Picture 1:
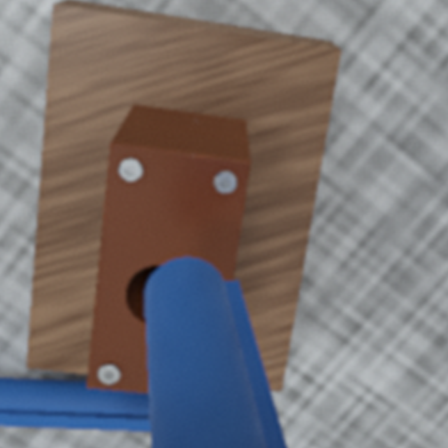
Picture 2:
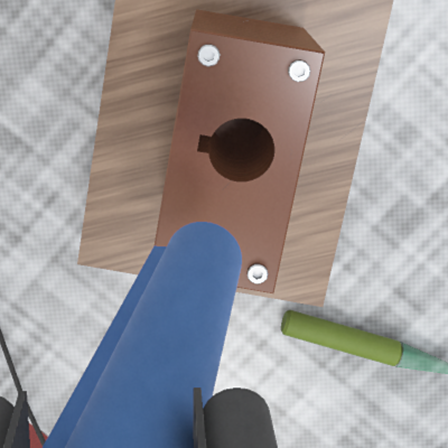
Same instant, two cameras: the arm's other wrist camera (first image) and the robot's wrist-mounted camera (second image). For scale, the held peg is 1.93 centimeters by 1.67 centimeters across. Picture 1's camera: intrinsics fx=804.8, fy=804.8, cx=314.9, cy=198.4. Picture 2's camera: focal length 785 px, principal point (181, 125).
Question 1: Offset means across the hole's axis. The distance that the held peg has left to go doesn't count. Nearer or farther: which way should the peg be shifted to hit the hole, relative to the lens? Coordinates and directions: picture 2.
Nearer
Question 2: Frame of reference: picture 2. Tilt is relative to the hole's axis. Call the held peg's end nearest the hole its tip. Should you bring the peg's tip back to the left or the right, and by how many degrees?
The left, 6°
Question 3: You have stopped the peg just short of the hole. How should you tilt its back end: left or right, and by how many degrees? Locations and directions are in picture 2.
Right, 6°
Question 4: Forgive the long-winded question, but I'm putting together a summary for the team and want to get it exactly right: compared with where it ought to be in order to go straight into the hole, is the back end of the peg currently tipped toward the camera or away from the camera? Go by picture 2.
Toward
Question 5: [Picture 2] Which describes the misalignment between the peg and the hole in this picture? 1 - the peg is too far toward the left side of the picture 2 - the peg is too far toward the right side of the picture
1
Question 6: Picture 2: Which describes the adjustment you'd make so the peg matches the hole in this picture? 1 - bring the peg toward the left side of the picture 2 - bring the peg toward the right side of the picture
2
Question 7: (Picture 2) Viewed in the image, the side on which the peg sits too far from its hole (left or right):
Left
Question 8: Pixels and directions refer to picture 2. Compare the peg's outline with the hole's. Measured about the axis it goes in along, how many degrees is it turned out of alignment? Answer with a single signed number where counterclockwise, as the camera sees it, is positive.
+10 degrees
